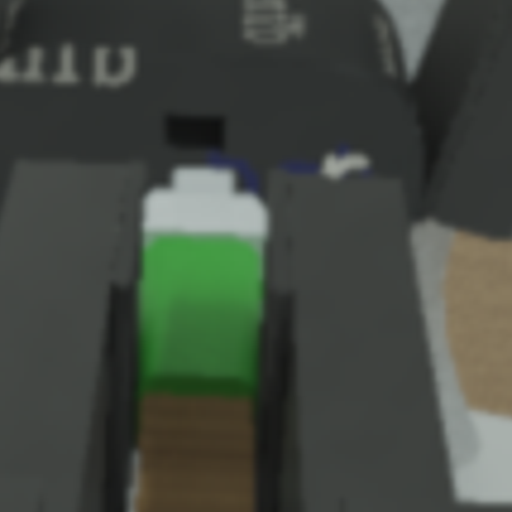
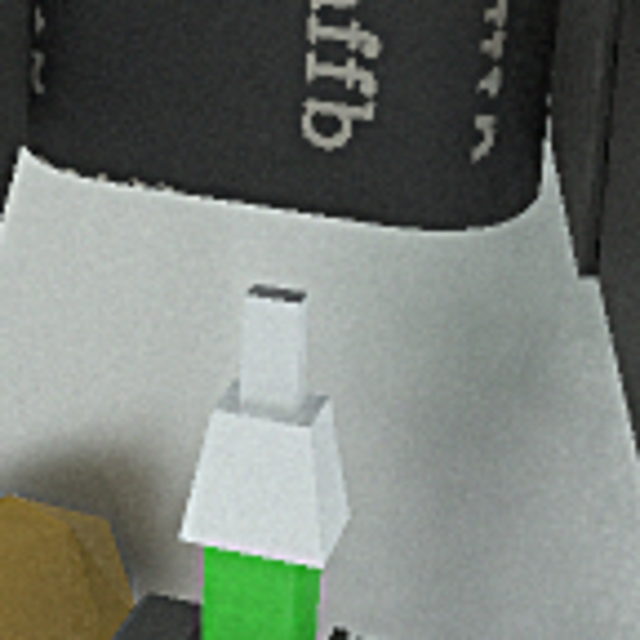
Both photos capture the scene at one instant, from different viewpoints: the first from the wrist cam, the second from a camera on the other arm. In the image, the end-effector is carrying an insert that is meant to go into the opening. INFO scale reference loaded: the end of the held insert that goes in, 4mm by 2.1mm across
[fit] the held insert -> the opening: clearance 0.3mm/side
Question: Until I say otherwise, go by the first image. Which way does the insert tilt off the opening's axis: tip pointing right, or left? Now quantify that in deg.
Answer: 1° left
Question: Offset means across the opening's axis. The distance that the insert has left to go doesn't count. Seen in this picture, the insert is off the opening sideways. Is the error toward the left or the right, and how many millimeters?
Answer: Toward the right, 0.9 mm
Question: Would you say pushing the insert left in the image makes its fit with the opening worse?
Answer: No
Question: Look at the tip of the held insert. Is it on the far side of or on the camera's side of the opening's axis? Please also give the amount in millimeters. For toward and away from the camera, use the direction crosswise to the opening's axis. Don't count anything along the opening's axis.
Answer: 1.0 mm to the far side
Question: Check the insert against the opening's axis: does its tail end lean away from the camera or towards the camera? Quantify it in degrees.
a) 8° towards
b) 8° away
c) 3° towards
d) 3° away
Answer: d
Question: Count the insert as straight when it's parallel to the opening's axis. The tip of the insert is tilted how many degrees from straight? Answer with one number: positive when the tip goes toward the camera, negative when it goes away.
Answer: +3°
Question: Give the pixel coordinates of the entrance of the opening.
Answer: [194, 133]
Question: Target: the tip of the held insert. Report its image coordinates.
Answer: [203, 182]
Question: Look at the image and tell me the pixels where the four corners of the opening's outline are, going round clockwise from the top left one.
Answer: [165, 114], [226, 117], [224, 151], [163, 148]
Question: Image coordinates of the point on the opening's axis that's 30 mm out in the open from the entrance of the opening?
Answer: [184, 278]
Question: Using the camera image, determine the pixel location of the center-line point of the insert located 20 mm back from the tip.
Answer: [199, 299]
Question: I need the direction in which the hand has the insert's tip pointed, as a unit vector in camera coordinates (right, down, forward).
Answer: [0.07, -0.41, 0.91]
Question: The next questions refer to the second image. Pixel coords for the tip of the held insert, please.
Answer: [276, 293]
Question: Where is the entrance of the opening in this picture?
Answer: [268, 180]
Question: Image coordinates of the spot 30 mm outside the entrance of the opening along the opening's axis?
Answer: [239, 591]
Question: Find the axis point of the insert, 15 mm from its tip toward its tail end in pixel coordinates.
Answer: [266, 493]
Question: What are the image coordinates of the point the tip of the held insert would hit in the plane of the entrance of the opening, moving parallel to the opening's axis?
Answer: [285, 177]
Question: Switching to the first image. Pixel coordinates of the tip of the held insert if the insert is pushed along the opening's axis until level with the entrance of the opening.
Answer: [205, 146]
